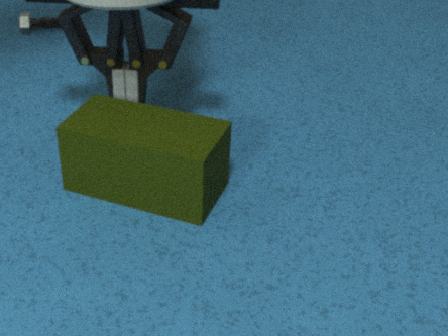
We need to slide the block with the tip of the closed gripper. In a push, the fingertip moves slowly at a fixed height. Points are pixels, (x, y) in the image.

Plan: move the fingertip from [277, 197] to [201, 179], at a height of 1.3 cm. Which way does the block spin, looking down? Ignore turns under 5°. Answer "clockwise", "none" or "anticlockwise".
none
